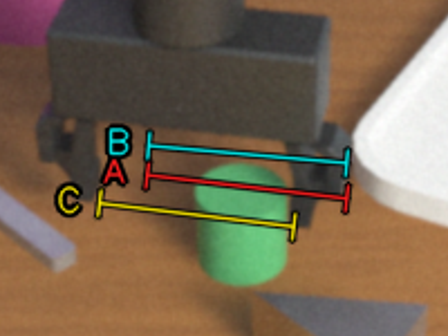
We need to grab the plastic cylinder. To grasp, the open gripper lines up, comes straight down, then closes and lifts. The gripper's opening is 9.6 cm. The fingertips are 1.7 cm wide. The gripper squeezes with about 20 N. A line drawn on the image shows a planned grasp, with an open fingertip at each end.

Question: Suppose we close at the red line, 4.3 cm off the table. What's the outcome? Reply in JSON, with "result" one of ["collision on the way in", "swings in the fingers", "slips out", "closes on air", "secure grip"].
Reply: {"result": "closes on air"}
